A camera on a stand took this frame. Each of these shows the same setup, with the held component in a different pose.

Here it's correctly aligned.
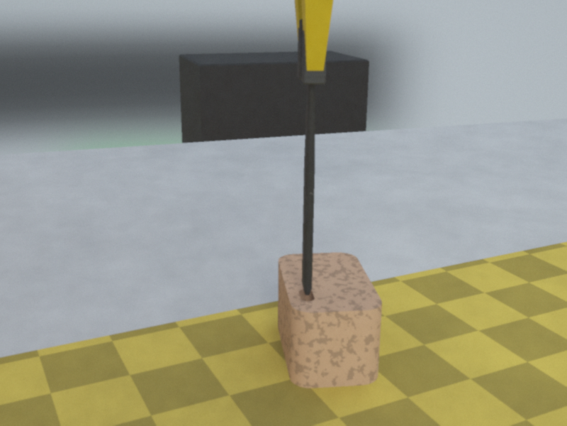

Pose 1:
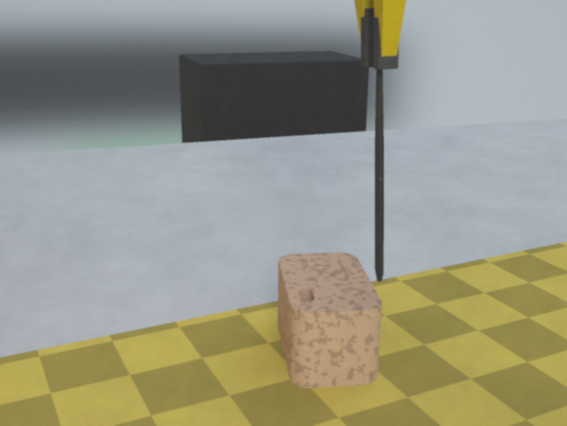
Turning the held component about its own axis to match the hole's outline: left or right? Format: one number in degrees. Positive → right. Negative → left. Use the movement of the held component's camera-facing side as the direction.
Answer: 10.4

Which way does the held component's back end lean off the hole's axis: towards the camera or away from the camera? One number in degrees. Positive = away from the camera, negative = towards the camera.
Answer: 1.8

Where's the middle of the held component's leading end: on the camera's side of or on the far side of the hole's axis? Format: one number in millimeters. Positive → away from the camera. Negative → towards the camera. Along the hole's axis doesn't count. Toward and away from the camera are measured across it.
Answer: 8

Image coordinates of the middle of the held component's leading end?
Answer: (379, 279)

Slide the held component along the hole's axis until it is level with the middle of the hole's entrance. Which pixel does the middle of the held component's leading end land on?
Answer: (378, 291)

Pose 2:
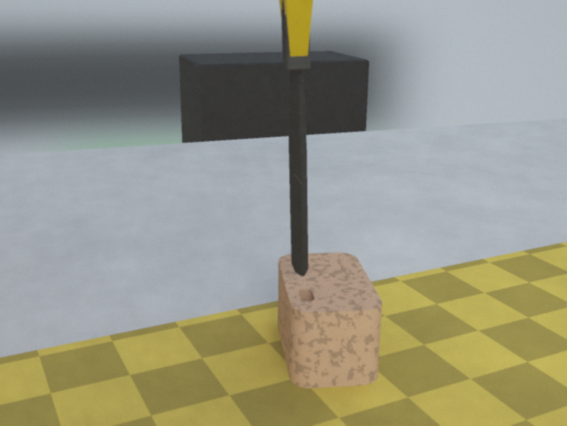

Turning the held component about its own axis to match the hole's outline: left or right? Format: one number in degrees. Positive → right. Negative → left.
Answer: -29.5

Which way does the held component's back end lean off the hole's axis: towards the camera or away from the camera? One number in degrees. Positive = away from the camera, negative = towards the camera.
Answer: -5.9

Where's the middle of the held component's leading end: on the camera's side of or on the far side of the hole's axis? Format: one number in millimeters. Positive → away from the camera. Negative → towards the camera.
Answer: 3

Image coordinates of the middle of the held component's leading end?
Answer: (299, 273)

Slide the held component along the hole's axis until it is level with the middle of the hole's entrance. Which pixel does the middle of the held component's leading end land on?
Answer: (299, 291)

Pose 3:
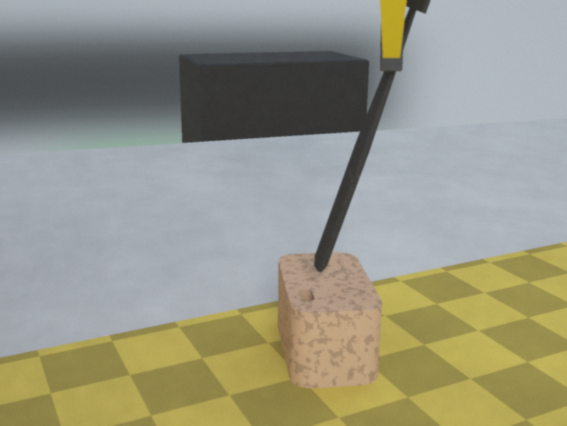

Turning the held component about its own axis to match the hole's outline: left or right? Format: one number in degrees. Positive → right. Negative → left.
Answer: -12.0

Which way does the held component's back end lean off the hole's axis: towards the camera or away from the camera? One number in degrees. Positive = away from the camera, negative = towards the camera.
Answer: -1.6

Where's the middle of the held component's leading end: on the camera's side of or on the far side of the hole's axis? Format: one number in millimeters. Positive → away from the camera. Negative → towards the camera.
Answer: 5

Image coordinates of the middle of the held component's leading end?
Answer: (317, 268)

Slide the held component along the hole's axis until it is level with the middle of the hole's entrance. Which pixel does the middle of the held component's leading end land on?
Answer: (317, 290)

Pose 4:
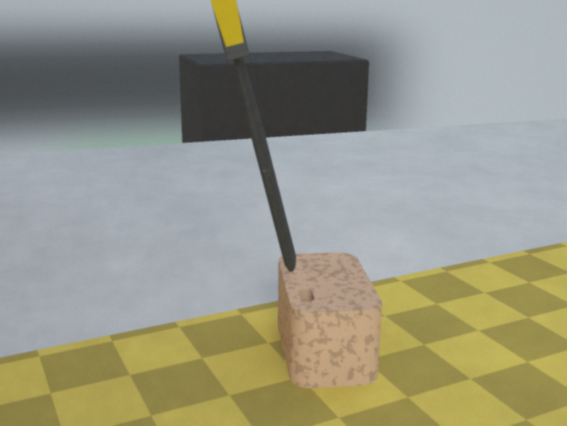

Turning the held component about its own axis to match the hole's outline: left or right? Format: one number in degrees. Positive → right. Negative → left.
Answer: 20.7

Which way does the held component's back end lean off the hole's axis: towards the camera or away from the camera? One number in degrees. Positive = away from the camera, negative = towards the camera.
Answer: -4.0

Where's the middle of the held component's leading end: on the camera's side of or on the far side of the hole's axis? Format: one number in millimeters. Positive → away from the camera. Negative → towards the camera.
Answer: -6

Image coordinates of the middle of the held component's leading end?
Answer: (292, 268)

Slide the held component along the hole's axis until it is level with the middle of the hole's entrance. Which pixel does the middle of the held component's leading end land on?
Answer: (292, 301)

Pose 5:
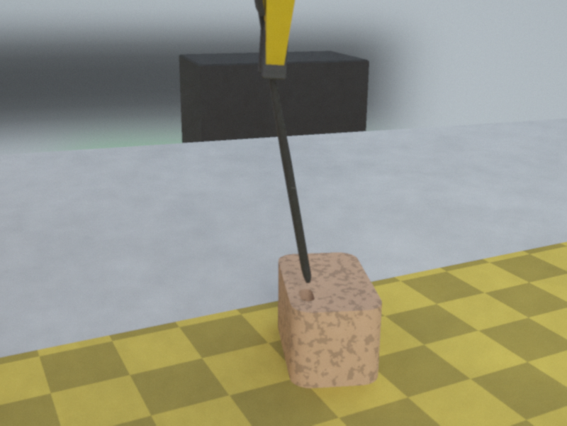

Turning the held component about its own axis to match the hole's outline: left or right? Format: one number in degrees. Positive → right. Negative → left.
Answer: 0.0

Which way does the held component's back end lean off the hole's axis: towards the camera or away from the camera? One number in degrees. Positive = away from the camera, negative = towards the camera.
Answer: -9.1

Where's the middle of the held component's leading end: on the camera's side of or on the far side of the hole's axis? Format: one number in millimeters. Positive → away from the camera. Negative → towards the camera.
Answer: -1

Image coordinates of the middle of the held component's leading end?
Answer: (307, 279)

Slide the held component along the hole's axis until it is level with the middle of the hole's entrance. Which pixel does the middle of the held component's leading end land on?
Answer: (307, 295)

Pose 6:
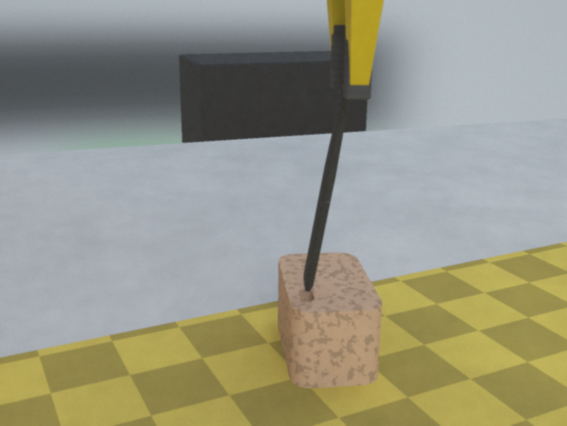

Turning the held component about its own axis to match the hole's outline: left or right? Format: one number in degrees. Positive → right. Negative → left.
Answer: -1.0

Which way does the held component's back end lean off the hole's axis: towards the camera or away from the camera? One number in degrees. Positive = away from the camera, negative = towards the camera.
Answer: -12.5

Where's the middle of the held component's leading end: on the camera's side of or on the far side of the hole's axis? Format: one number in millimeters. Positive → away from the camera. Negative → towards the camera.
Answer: 0

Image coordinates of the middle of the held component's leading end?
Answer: (306, 287)

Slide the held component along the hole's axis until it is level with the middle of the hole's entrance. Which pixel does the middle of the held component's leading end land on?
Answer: (306, 294)

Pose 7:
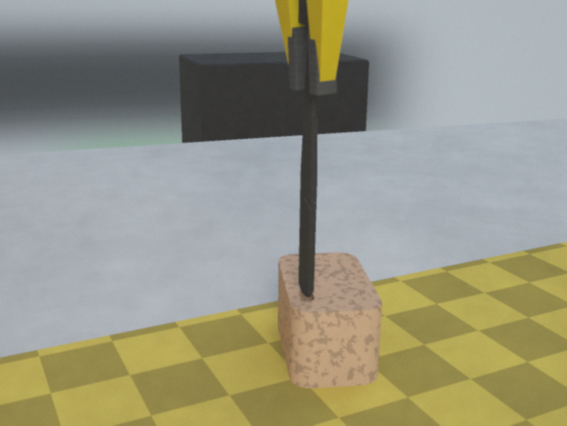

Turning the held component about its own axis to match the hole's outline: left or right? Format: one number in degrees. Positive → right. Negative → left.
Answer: -22.3

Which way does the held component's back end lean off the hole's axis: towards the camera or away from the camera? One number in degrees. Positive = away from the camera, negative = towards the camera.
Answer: -9.0

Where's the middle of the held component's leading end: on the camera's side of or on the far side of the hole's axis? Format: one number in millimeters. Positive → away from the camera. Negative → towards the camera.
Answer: 0

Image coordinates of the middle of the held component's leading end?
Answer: (305, 293)

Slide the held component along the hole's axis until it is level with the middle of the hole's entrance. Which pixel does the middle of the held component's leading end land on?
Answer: (305, 295)
